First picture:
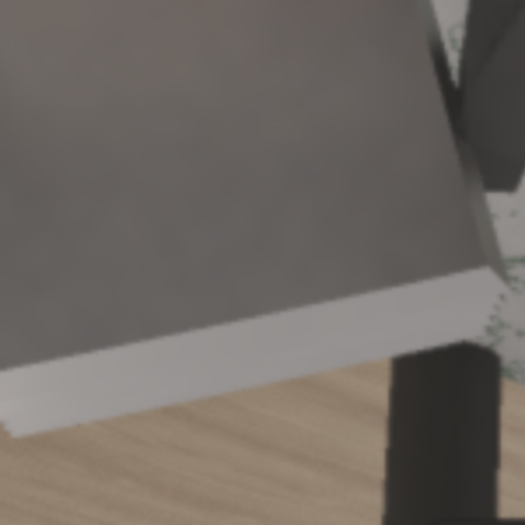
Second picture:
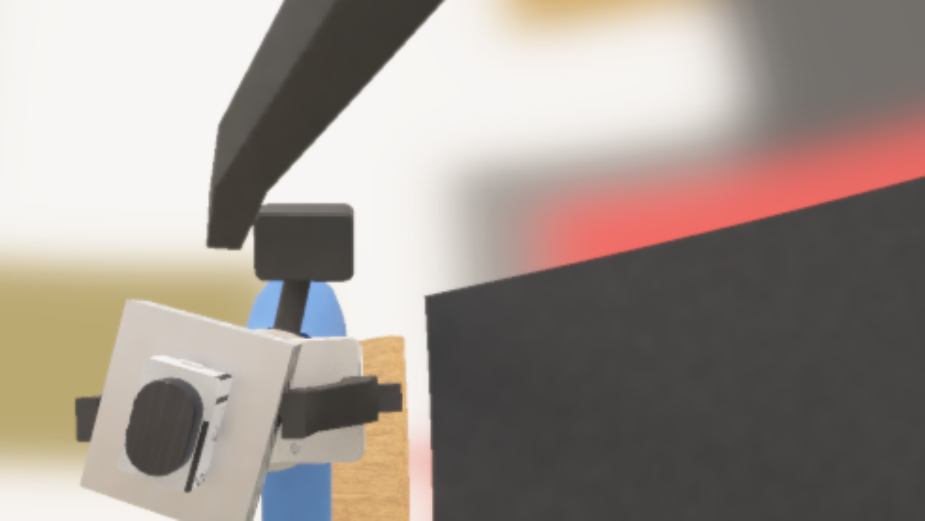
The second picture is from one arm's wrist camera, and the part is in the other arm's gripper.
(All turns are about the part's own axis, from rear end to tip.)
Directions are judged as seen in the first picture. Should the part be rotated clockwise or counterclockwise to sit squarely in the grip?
clockwise
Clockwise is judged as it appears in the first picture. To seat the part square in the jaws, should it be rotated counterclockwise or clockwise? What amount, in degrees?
clockwise, 18°
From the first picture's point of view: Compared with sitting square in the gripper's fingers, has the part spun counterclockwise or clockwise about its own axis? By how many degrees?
counterclockwise, 18°
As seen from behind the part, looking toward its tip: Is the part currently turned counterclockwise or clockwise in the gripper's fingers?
counterclockwise
